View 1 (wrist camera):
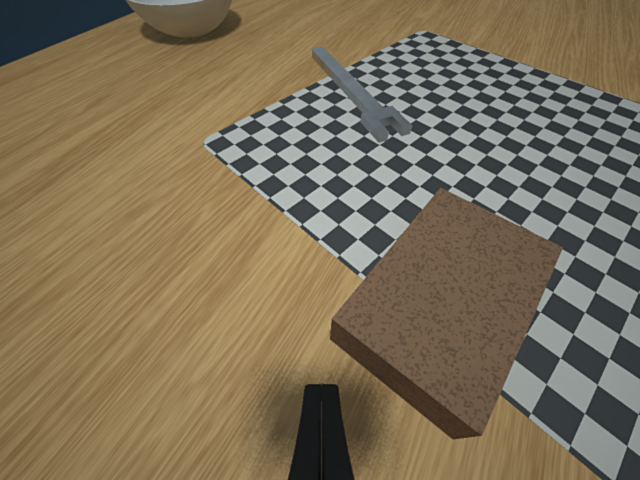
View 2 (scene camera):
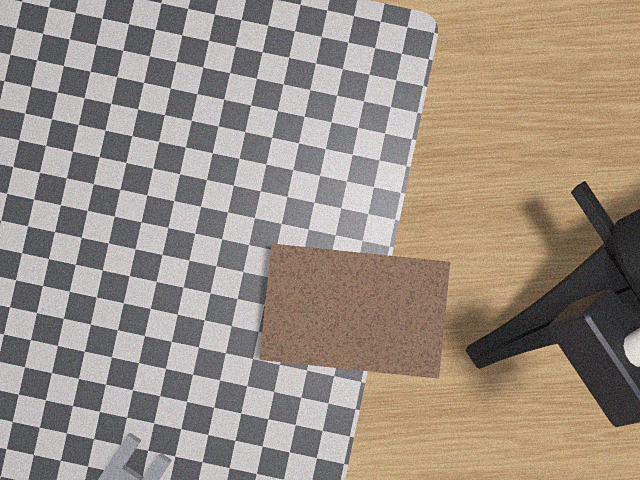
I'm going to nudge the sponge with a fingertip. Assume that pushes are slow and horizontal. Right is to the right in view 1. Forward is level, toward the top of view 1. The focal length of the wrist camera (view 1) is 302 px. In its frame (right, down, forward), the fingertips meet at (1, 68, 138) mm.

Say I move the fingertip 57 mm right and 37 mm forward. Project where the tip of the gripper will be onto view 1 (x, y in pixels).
(429, 311)

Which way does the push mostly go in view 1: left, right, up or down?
right

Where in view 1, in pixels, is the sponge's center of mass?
(445, 293)

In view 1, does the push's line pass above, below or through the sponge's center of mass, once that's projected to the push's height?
Through it

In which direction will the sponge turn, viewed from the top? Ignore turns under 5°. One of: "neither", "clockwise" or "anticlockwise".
neither

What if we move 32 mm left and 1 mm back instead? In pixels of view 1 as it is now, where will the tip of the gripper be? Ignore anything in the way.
(251, 390)

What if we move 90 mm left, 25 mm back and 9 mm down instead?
(114, 454)

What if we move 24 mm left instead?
(268, 387)

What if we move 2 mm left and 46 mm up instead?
(315, 362)
